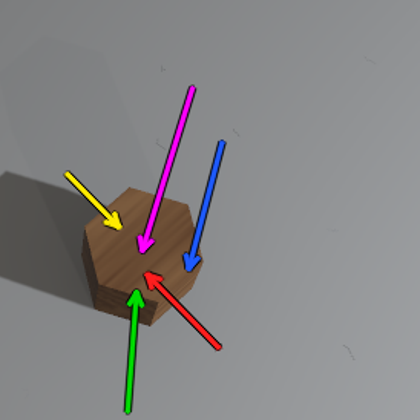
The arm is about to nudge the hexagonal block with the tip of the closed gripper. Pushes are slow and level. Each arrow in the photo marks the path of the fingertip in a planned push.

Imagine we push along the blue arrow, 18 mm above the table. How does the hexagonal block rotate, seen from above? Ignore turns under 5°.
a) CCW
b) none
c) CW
c
